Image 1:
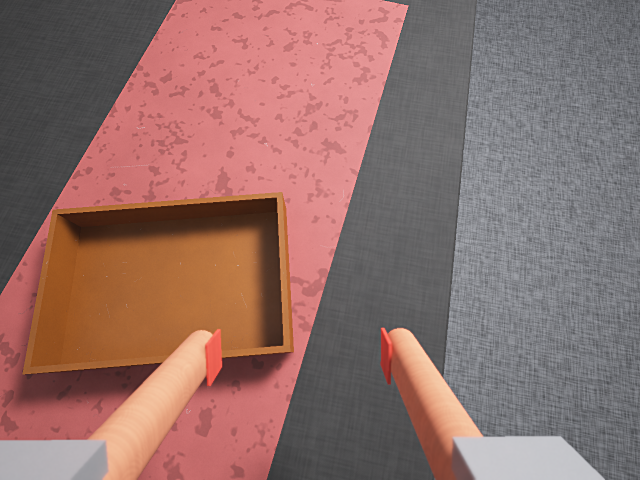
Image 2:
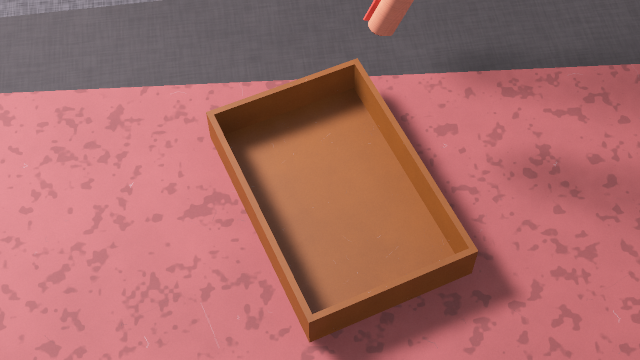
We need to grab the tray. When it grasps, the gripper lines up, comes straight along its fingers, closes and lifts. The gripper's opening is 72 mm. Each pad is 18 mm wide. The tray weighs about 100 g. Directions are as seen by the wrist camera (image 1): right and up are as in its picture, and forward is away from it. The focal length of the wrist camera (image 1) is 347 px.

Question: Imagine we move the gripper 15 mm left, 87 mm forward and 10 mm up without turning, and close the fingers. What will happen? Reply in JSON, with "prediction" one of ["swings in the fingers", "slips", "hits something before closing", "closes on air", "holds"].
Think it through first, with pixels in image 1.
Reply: Open fingertips: [234, 295] and [337, 294]
Their height above the table: 13 mm
Way in: clear.
The fingers overlap it by 21 mm from their tips.
Width at the pads: 4 mm
Once gripped, the pads press on it head-on.
Weight: about 100 g
Center of mass: [175, 281]
The pads can hold that.
Answer: {"prediction": "holds"}

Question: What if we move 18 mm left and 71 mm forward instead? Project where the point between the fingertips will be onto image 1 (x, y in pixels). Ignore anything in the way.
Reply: [279, 313]

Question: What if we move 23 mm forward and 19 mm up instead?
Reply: [303, 297]

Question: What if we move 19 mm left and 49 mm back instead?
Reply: [231, 395]
